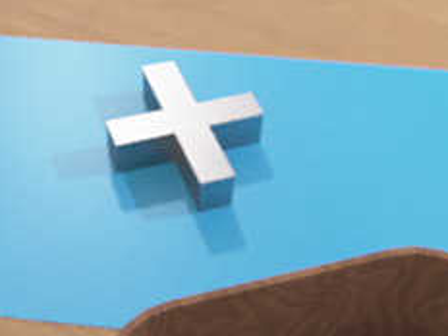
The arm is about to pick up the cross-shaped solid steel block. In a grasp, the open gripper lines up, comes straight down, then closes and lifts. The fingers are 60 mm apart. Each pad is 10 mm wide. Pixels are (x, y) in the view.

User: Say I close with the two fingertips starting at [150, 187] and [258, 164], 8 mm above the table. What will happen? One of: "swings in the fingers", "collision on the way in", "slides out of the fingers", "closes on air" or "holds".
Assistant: holds
